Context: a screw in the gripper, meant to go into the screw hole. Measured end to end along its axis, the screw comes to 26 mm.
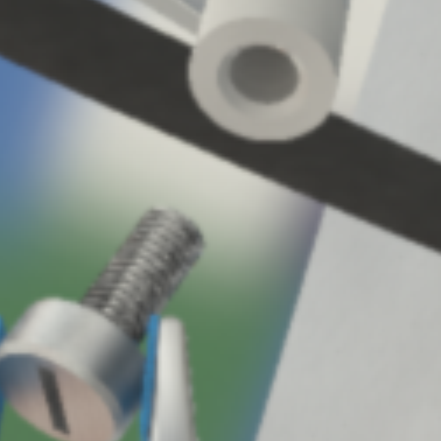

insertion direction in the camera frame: [0.12, -0.77, 0.62]
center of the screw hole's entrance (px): (262,81)
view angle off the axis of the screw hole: 38 deg
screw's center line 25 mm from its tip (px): (61,391)
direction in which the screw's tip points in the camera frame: [0.40, -0.71, 0.58]
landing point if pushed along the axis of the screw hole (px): (212,88)

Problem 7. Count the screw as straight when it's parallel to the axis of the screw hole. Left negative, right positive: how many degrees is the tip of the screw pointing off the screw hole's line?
16°

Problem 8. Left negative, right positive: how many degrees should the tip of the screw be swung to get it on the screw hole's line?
-16°

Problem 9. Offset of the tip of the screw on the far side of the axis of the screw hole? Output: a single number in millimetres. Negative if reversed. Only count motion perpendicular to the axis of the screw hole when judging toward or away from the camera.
+3.0

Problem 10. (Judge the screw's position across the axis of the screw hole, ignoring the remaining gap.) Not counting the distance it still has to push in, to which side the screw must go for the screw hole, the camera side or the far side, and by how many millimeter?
To the camera side, 3.0 mm.
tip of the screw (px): (174,232)
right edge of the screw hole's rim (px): (297,91)
